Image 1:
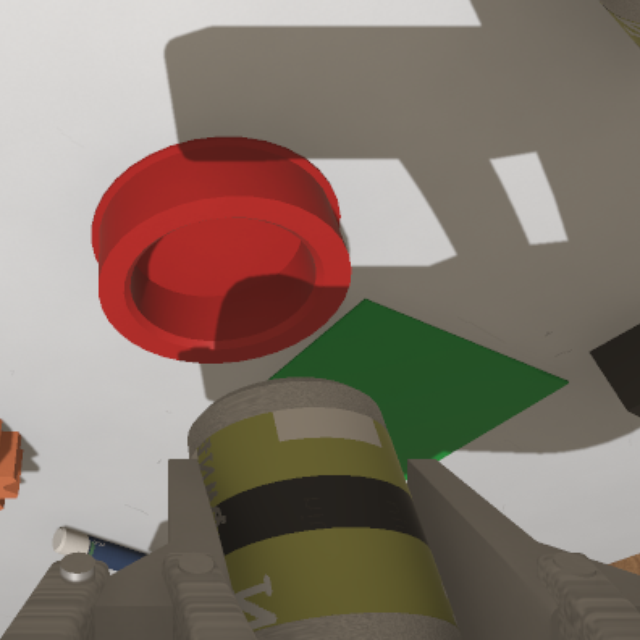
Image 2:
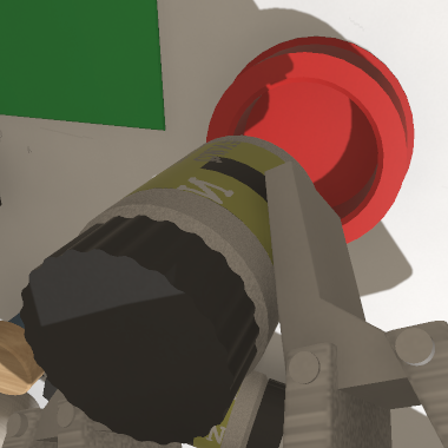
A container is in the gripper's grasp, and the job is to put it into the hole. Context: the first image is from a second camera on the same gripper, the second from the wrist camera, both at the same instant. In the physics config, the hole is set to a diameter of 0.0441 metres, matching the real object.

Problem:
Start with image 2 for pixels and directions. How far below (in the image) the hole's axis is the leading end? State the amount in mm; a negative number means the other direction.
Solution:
2.3

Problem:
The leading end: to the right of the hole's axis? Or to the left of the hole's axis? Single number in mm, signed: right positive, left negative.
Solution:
-7.1

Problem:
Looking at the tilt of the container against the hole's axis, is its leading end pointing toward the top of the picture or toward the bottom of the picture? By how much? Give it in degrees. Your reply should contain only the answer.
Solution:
Down, 1°

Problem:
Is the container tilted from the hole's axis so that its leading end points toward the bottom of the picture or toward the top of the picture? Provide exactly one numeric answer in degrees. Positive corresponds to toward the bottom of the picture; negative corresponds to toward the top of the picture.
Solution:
1

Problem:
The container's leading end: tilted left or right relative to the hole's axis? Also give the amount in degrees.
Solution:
Right, 3°

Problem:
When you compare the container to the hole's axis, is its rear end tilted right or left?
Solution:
Left
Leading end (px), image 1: [280, 423]
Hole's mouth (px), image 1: [223, 289]
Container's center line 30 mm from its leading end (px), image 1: [321, 595]
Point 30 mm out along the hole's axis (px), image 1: [242, 404]
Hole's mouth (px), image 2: [300, 162]
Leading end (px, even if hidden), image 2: [246, 211]
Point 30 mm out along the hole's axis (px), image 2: [278, 200]
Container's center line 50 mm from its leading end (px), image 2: [149, 323]
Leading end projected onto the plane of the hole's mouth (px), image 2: [276, 167]
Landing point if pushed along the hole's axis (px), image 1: [253, 293]

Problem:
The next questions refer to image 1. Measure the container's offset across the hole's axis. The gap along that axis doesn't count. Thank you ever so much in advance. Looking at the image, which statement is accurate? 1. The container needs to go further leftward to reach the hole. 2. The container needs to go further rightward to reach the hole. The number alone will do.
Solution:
1

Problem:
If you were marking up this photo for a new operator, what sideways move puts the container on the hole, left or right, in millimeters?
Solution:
Left, 6.8 mm

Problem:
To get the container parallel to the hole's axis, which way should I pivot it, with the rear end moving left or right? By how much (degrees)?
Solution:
Left, 1°
